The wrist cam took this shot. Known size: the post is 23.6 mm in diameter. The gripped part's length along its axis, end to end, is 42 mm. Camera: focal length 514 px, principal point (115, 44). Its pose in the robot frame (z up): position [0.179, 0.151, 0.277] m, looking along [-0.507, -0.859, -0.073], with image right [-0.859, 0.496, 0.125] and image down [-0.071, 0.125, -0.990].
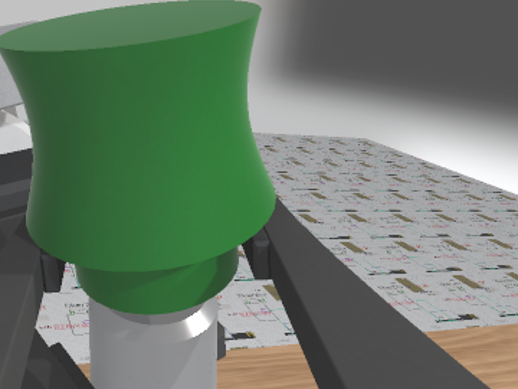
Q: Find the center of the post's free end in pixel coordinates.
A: (152, 288)

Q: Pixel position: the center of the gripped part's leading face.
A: (156, 258)

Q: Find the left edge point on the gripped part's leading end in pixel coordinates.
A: (77, 264)

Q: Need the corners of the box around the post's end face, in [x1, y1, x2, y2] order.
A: [99, 258, 206, 324]

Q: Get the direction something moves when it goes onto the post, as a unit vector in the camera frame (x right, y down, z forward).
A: [0.01, 0.99, 0.15]

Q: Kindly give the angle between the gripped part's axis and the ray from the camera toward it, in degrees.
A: 57 deg

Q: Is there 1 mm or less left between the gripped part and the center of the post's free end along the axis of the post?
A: No

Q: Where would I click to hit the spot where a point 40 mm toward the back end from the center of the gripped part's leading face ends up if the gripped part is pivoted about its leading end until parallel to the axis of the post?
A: (156, 29)

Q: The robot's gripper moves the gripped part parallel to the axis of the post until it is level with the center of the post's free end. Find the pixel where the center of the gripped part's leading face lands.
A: (156, 301)

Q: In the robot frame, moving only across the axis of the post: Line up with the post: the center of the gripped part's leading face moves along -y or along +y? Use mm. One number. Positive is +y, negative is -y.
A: -3.6

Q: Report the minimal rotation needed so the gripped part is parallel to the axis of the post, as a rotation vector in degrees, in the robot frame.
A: [-2, -7, 0]

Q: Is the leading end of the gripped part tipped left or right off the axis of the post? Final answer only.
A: Right

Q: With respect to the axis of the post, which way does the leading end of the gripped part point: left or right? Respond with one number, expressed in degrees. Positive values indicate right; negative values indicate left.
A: 6

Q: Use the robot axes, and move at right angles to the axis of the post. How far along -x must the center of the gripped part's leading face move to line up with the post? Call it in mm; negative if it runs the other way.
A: 1.6

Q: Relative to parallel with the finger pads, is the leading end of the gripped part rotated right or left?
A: Right

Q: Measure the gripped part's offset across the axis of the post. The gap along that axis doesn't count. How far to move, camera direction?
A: 3.9 mm away from the camera.

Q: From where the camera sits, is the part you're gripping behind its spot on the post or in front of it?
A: In front

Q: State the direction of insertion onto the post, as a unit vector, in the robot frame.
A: [-0.16, 0.00, -0.99]

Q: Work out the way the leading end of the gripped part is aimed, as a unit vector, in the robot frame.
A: [-0.27, 0.03, -0.96]

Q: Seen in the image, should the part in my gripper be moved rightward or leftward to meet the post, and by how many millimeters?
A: Leftward, 0.7 mm

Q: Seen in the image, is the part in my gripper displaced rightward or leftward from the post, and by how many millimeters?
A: Rightward, 0.7 mm

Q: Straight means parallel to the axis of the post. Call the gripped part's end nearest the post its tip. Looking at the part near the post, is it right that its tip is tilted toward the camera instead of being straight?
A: No

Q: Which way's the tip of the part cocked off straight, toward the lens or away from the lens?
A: Away
